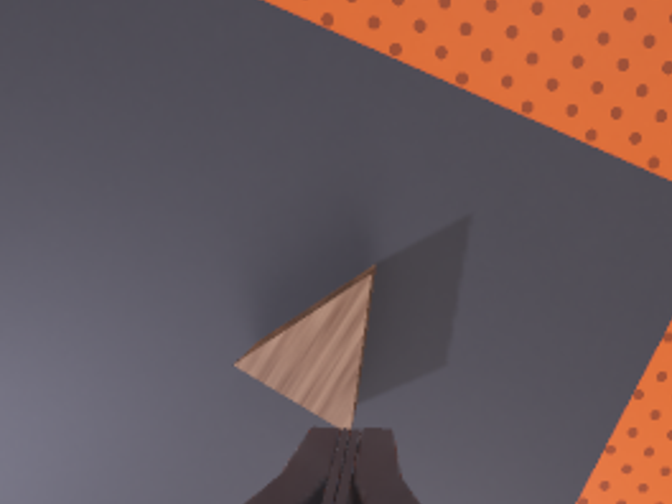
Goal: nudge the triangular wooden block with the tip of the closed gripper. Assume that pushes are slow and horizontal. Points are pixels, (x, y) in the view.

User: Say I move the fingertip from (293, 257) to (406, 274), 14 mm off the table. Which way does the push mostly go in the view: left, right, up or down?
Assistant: right

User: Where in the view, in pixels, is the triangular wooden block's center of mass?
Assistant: (323, 348)

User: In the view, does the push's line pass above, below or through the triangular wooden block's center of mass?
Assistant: Above it

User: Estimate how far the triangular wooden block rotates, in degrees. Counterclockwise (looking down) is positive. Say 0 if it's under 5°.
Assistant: -17
